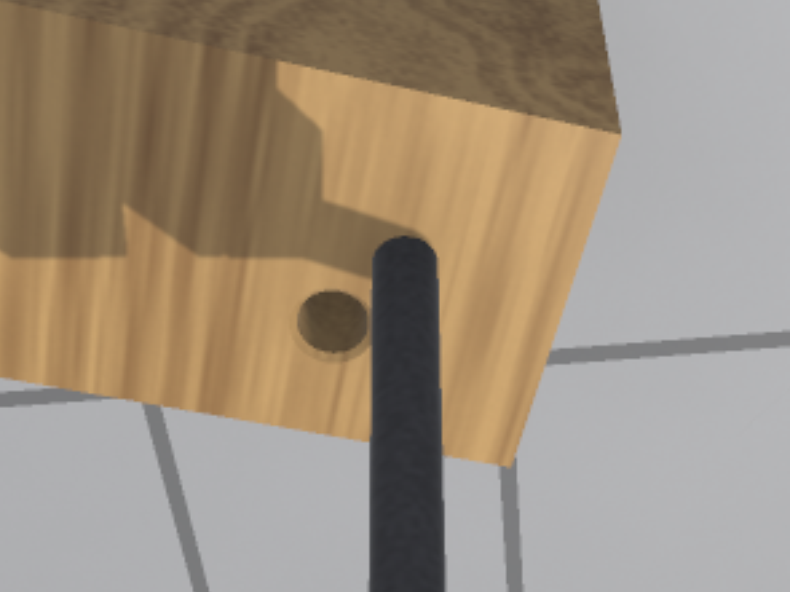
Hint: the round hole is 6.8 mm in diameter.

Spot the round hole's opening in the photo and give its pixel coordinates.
(332, 326)
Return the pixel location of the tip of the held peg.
(405, 263)
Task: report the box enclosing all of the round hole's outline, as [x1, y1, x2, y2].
[296, 294, 368, 356]
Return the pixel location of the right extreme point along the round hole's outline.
(368, 328)
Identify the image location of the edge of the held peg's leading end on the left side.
(371, 262)
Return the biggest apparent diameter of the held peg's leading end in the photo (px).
66 px
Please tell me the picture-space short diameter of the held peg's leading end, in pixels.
53 px
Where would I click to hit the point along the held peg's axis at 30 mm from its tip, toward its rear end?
(406, 515)
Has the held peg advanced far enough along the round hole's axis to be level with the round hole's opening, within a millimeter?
Yes
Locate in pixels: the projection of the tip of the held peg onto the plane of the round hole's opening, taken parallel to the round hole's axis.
(405, 259)
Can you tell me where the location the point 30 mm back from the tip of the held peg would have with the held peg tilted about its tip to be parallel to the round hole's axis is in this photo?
(403, 474)
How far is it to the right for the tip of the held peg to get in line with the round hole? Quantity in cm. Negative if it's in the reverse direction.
-0.65
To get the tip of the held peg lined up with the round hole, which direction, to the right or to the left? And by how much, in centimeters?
Left, 0.65 cm
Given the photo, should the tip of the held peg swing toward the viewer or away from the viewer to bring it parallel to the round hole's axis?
Away
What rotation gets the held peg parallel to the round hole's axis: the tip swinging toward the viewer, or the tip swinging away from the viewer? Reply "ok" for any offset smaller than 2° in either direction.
Away
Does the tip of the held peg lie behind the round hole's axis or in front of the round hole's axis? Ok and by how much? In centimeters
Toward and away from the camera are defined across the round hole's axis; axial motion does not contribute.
In front, 0.73 cm
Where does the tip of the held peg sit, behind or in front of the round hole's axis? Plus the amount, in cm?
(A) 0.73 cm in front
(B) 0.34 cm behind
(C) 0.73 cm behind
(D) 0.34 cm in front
A
